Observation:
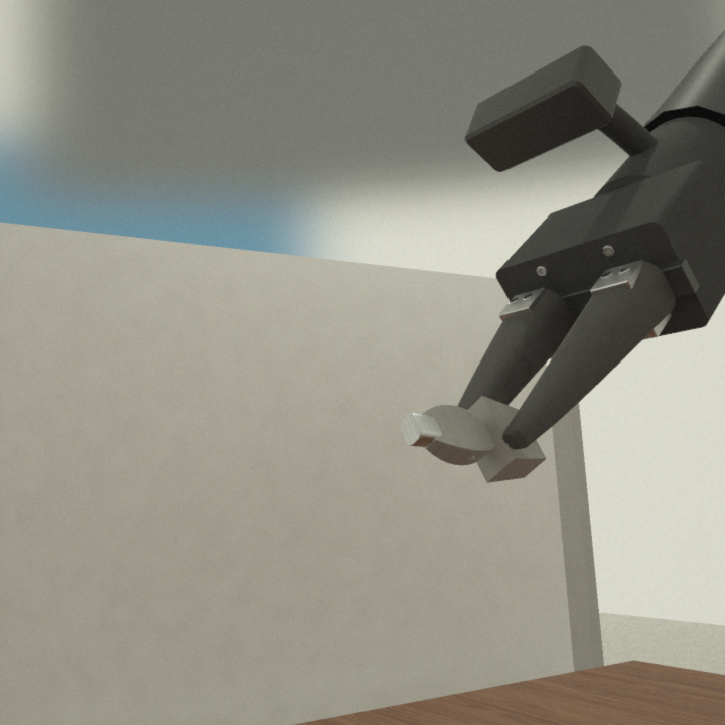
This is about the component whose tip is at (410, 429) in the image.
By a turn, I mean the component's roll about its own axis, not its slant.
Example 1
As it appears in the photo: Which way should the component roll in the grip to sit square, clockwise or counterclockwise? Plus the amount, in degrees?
clockwise, 31 degrees
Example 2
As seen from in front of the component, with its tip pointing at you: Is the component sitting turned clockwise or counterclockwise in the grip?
counterclockwise
